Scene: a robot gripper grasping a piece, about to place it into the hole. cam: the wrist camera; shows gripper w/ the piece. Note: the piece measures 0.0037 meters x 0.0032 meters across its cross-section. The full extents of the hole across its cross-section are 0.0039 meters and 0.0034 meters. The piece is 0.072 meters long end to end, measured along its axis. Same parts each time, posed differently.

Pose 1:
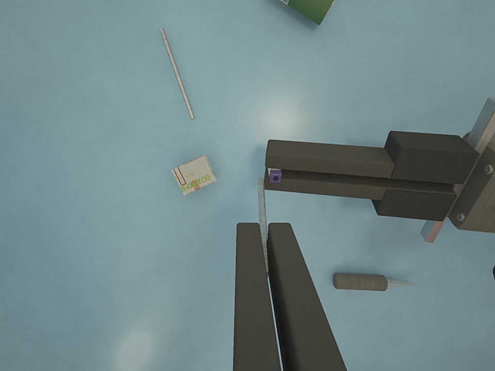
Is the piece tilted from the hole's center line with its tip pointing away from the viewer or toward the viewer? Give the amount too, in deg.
0°
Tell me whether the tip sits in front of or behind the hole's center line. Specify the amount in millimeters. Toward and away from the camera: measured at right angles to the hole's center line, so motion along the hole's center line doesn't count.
In front, 1.7 mm
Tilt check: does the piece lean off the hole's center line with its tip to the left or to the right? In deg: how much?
Right, 2°

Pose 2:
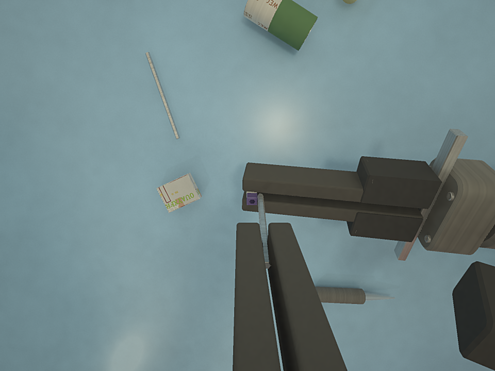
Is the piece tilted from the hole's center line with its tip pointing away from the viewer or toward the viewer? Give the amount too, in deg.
Away, 14°
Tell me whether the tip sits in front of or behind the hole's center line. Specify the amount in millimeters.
In front, 4.6 mm
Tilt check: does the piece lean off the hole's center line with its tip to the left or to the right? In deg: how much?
Right, 1°

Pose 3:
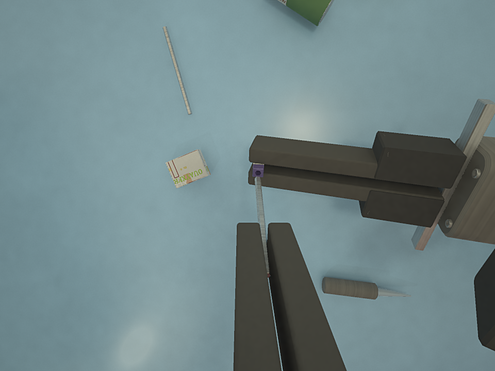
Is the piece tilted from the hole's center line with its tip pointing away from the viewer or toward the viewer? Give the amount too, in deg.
Toward, 1°
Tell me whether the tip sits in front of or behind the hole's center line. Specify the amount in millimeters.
Behind, 2.0 mm
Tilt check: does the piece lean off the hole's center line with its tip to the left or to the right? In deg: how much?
Left, 5°

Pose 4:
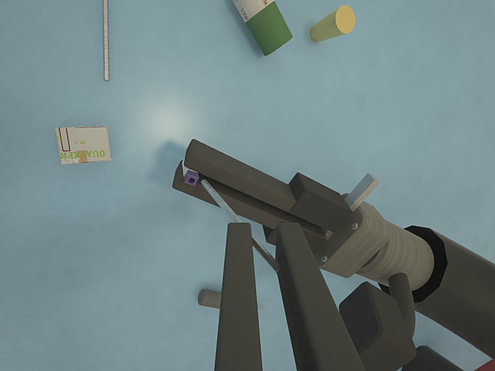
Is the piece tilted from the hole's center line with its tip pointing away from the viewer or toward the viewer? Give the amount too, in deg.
Toward, 3°
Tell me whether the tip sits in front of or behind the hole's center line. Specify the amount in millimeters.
Behind, 1.5 mm
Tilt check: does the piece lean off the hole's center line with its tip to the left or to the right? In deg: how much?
Left, 19°

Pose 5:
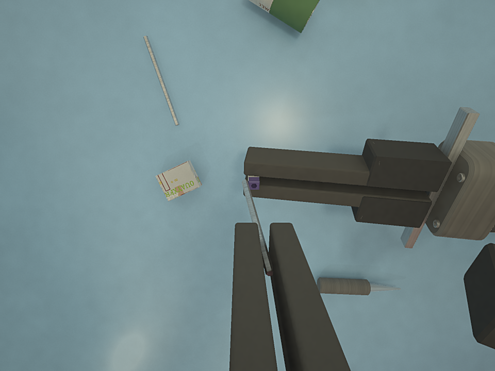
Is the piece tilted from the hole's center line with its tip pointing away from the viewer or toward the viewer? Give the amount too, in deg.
Away, 2°
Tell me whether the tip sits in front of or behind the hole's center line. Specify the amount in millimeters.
In front, 3.7 mm
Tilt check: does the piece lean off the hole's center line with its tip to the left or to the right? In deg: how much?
Left, 8°

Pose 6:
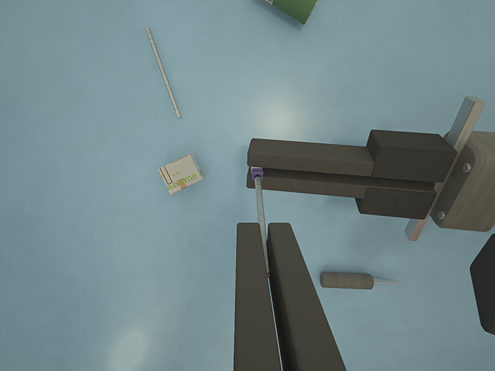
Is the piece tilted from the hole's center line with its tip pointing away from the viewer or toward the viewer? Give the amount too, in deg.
0°
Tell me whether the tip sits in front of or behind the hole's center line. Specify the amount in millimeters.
0.0 mm
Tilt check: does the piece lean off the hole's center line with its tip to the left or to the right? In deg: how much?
0°
